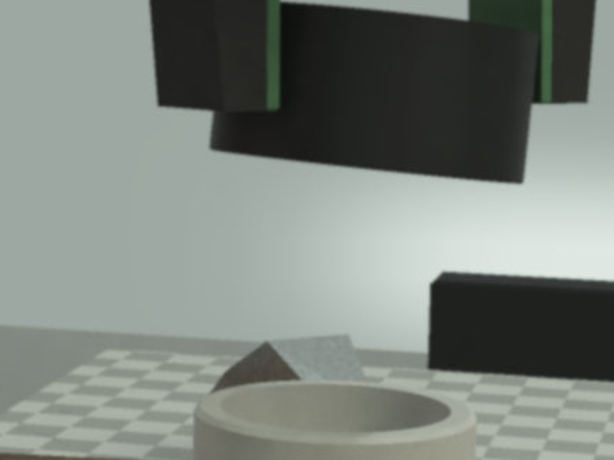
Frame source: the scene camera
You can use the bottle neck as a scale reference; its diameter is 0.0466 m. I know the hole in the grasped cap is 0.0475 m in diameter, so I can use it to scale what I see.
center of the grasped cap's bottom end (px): (365, 166)
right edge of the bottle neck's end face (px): (470, 411)
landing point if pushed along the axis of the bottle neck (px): (359, 404)
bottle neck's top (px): (335, 407)
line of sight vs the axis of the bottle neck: 78°
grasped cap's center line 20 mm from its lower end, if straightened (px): (368, 46)
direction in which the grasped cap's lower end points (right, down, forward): [-0.11, 0.99, -0.04]
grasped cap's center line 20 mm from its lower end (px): (378, 46)
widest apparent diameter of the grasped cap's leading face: 315 px
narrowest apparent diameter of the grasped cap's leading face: 7 px
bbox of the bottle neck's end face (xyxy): [200, 380, 470, 437]
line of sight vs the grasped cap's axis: 89°

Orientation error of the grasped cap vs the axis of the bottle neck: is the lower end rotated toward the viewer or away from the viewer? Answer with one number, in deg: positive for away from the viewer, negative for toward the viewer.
-5

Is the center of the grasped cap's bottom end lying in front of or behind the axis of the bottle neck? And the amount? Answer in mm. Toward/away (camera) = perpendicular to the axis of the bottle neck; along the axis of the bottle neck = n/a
behind, 3.1 mm

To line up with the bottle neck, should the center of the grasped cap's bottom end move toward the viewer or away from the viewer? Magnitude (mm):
toward, 3.1 mm
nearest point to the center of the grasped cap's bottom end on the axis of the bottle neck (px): (340, 167)
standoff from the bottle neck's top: 39.6 mm
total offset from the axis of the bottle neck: 5.1 mm
